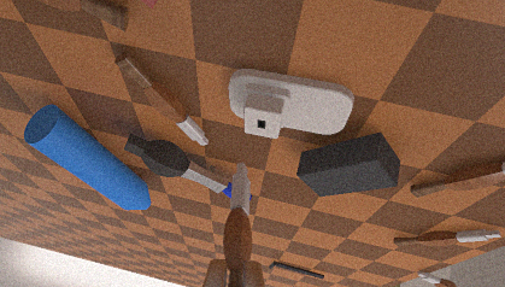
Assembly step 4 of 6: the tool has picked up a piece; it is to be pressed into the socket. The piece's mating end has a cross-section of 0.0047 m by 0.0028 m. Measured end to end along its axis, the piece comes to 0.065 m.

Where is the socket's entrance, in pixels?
(261, 124)

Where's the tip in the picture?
(242, 166)

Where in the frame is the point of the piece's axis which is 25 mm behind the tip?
(239, 217)

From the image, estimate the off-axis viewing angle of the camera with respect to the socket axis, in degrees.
54.3 deg

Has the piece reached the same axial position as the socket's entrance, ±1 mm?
no

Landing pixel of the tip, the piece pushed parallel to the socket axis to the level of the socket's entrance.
(255, 118)

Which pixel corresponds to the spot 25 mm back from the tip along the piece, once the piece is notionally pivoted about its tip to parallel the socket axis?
(227, 220)

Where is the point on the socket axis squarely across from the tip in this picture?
(248, 171)

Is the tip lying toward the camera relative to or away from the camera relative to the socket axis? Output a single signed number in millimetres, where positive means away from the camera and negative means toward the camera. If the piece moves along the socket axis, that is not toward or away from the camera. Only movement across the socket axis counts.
-2.8

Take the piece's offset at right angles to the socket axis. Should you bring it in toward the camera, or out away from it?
Out away from it

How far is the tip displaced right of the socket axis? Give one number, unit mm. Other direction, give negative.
-3.1

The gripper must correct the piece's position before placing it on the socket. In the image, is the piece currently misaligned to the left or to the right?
To the left

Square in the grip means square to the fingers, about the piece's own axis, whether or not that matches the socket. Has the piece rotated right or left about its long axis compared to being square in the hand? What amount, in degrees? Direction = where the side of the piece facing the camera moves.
Hard to tell from this view: somewhere between 51.0 deg left and 8.0 deg left. I'd look again from closer, or from another side.

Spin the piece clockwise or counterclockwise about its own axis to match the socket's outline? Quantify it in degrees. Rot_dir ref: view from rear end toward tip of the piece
Hard to tell from this view: probably between 30.0 deg clockwise and 13.0 deg counterclockwise. I'd look again from closer, or from another side.

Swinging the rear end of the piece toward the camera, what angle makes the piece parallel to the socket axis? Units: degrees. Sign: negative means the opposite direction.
-11.0

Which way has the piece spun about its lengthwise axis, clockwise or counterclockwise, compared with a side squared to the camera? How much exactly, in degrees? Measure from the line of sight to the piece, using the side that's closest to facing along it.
Can't tell exactly from this view: somewhere between 11.0 deg counterclockwise and 54.0 deg counterclockwise. I'd look again from closer, or from another side.
